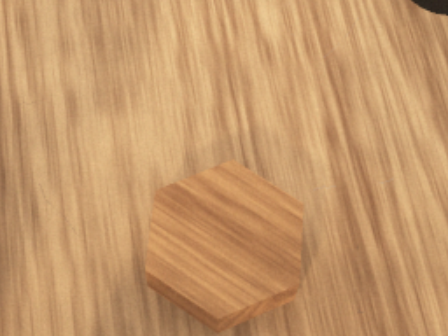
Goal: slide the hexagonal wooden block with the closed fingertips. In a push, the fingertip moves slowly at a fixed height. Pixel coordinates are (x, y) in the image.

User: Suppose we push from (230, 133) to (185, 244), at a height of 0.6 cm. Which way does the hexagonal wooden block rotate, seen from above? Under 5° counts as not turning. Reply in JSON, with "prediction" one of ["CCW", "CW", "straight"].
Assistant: {"prediction": "CCW"}
